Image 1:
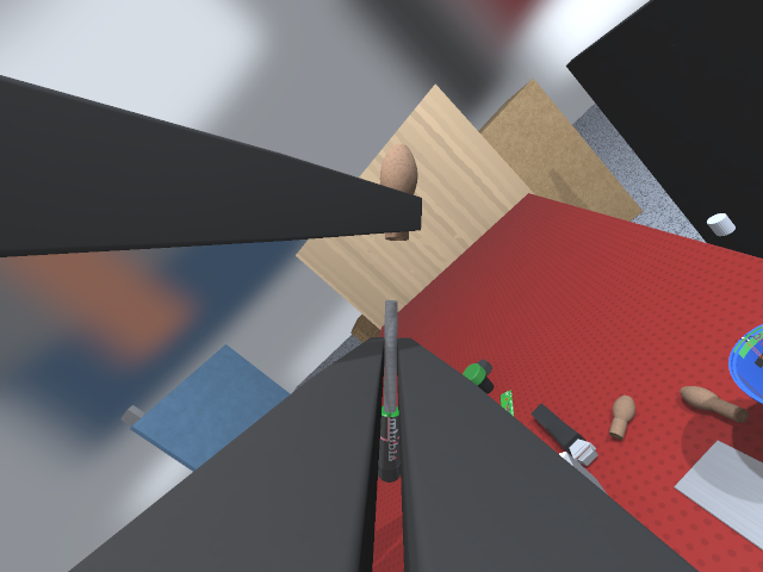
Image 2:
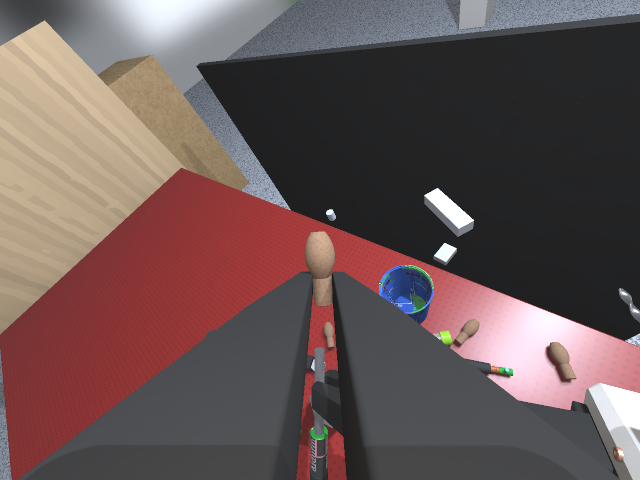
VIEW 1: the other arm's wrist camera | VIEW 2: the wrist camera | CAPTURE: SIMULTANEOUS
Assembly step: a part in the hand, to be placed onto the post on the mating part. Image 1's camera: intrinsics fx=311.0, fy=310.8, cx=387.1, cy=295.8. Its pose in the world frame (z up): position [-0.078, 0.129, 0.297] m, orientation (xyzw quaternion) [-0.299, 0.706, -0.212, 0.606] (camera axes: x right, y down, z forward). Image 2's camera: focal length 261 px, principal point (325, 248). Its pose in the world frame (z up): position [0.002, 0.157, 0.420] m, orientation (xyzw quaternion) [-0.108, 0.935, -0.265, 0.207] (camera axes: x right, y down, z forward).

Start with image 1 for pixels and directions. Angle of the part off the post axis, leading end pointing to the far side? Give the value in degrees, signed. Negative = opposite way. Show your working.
If it were straight, the part would be seen about 91° from end-on
It's seen about 98° from end-on
Its rear end leans 98 - 91 = 7° to the far side, so its leading end points to the near side
Final answer: -7
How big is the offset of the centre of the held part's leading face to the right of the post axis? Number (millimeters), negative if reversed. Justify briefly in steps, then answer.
Leading end at (396, 239), post at (391, 301)
Gap along the axis ≈ 29.3 mm
Pushed straight on, it lands at (395, 301)
Its miss has a component of 4.6 px right
Scale that way ≈ 2.09 px/mm
Offset = 4.6 / 2.09 = 2.2 mm
Final answer: +2.2
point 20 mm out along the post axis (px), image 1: (391, 259)
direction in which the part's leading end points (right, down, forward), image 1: [-0.03, 1.00, 0.04]
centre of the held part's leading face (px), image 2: (324, 303)
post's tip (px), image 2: (319, 350)
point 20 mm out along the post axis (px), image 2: (319, 319)
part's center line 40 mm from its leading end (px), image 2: (317, 234)
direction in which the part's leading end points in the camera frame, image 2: [0.09, 0.99, 0.11]
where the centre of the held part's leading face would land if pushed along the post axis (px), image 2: (323, 349)
